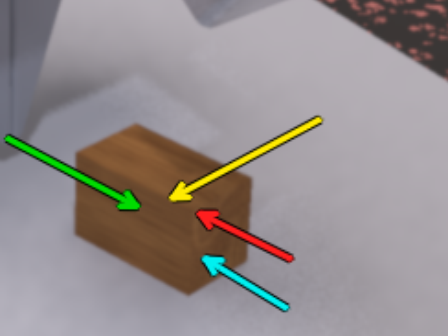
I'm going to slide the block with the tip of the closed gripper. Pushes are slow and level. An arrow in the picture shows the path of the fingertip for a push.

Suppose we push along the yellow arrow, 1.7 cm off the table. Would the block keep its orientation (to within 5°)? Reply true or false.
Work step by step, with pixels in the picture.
The push goes from (318, 119) to (172, 197).
In the picture, it goes mostly left.
The center of mass is at (161, 207). Projected to the push's height, it's at (162, 187).
The push's line passes below the center of mass.
Pushing left, below the center of mass, turns it clockwise.
Answer: false
